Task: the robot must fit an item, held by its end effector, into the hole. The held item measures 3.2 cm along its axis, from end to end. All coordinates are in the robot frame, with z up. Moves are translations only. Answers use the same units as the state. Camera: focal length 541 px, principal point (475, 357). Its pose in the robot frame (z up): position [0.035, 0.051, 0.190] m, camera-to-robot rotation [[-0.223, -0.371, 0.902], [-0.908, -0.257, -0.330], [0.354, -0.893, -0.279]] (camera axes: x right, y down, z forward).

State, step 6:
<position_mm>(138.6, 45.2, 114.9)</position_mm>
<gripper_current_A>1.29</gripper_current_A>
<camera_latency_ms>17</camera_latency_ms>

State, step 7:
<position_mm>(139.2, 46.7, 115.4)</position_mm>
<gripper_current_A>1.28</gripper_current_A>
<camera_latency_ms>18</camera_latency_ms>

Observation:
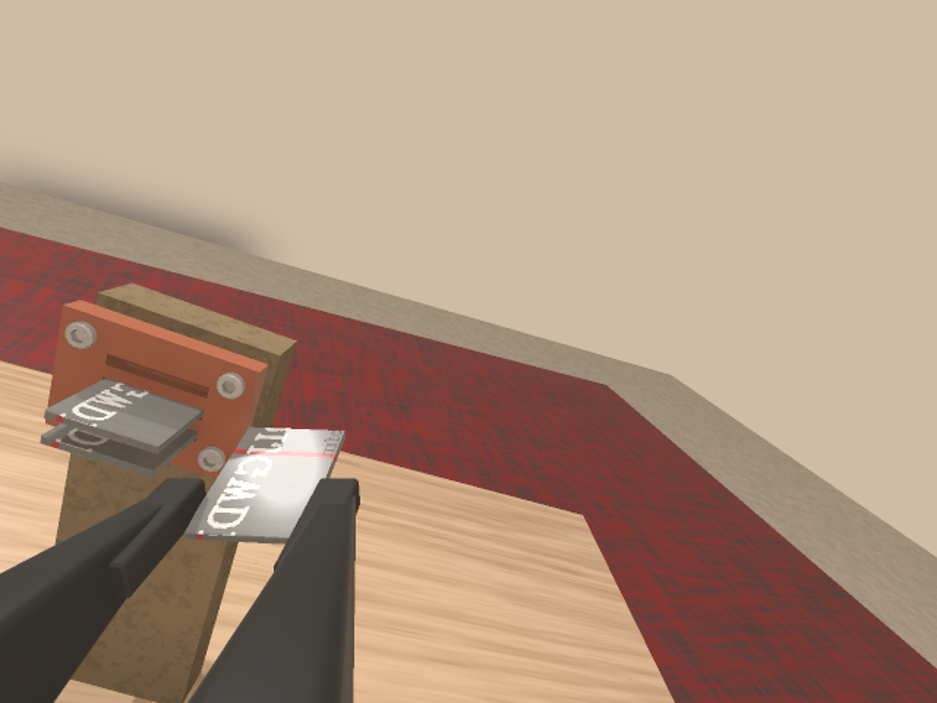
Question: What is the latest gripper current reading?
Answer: 1.28 A
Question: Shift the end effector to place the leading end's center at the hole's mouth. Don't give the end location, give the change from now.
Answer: (10.8, 34.6, 0.9)
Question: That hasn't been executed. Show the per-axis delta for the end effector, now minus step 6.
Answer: (0.6, 1.5, 0.5)
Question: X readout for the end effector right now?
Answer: 139.2
